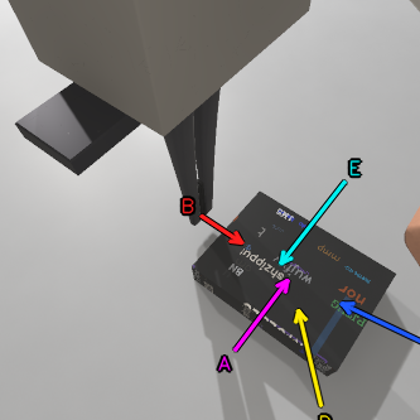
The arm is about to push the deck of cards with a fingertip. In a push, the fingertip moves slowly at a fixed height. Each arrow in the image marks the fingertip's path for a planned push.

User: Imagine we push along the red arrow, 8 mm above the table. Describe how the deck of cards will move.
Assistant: It slides along with almost no turn.

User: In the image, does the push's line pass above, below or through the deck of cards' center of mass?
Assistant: Through it

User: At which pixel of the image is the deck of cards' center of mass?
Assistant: (290, 276)

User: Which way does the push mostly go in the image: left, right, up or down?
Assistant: right

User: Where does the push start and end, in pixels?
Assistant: From (201, 216) to (241, 242)
